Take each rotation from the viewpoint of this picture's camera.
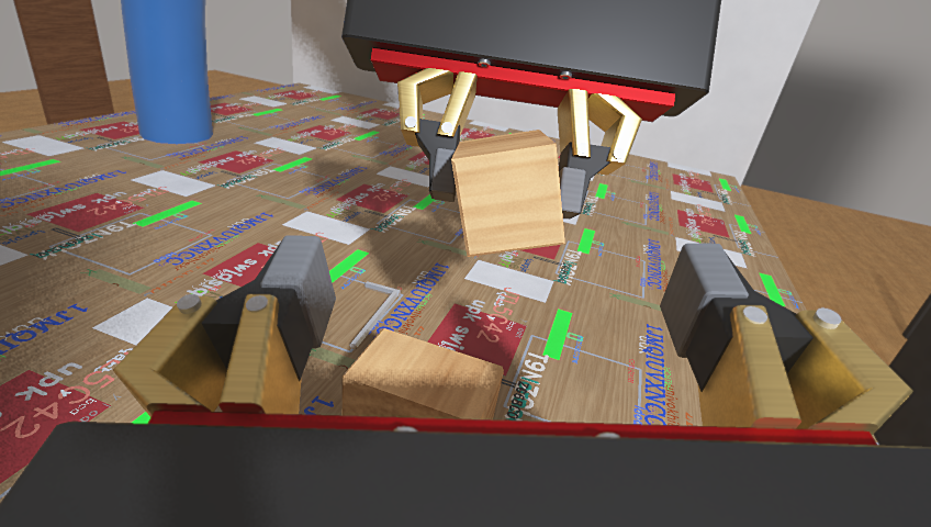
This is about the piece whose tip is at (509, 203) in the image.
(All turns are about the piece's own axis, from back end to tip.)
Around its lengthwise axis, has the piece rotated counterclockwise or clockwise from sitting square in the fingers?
counterclockwise
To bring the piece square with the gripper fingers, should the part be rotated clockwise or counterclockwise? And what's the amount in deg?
clockwise, 17°
